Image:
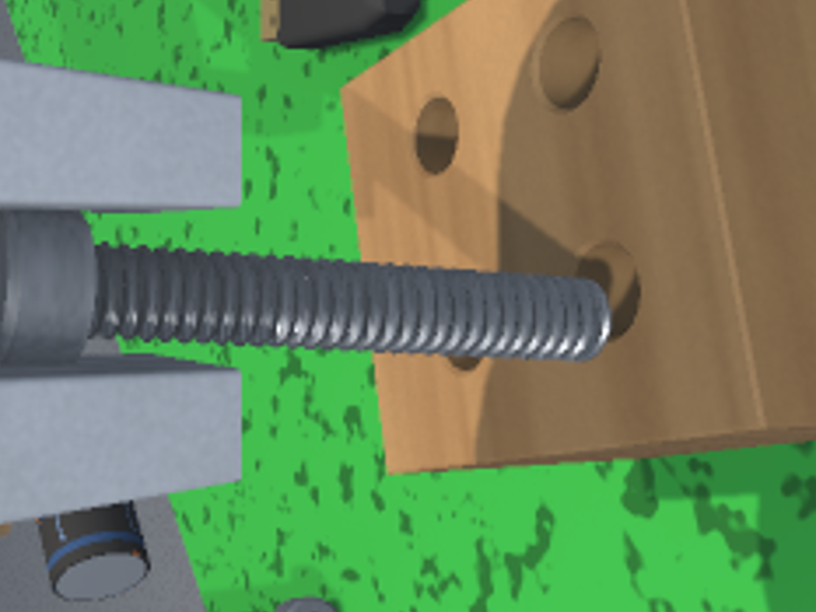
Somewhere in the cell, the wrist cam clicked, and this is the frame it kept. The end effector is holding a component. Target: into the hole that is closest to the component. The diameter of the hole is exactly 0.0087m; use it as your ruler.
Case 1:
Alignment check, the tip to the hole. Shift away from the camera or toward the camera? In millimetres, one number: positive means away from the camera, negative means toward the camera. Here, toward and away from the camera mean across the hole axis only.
0

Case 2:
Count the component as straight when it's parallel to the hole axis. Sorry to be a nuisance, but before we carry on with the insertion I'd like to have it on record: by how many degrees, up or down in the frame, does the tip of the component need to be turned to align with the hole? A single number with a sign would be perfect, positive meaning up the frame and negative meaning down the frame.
+4°
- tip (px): (583, 320)
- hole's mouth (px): (601, 290)
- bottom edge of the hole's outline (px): (603, 337)
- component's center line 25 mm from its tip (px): (345, 305)
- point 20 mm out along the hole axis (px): (414, 291)
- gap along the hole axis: 2 mm
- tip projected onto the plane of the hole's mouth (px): (601, 319)
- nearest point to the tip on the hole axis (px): (584, 290)
